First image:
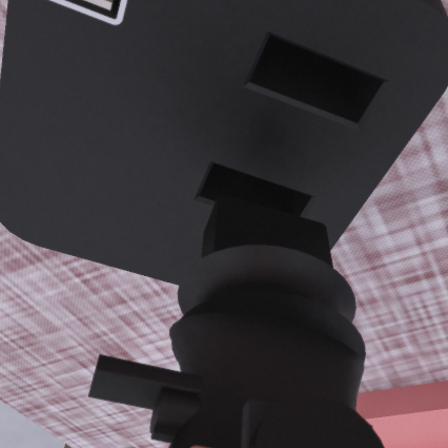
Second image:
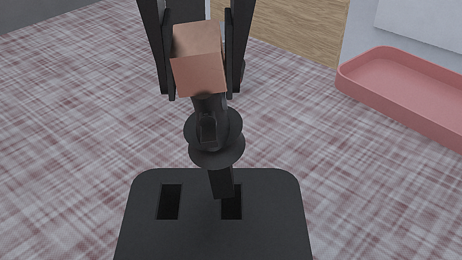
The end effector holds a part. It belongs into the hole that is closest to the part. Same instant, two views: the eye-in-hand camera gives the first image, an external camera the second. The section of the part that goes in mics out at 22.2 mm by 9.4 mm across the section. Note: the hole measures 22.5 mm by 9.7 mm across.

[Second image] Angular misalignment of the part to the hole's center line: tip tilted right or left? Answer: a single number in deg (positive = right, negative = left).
+7.5

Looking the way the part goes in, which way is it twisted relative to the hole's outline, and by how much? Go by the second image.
Counterclockwise, 2.5°

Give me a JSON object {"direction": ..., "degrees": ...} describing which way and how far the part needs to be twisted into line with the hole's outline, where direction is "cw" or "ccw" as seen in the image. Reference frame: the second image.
{"direction": "cw", "degrees": 2.5}

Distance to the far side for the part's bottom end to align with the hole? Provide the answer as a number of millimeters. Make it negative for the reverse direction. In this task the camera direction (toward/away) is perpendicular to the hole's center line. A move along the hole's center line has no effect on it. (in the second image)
-0.9

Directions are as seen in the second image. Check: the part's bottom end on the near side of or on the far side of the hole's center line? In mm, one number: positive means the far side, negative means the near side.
+0.9
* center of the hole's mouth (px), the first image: (255, 198)
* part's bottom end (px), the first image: (264, 226)
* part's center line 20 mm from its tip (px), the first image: (267, 295)
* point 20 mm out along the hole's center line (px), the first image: (251, 267)
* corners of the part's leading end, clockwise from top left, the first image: (220, 193), (322, 223), (305, 256), (206, 229)
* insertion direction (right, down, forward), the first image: [0.03, -0.73, 0.68]
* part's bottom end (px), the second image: (223, 181)
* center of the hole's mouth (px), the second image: (231, 199)
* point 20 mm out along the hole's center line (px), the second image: (231, 169)
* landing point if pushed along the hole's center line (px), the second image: (223, 198)
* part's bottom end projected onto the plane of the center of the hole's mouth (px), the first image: (265, 188)

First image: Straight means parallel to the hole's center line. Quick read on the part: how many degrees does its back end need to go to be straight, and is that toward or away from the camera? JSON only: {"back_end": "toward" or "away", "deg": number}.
{"back_end": "away", "deg": 7.2}

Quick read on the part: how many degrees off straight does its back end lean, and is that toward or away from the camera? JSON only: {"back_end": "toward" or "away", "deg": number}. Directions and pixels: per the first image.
{"back_end": "toward", "deg": 7.2}

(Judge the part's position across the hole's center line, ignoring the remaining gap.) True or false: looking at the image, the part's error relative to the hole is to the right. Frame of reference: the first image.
True

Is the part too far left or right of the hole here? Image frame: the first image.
right
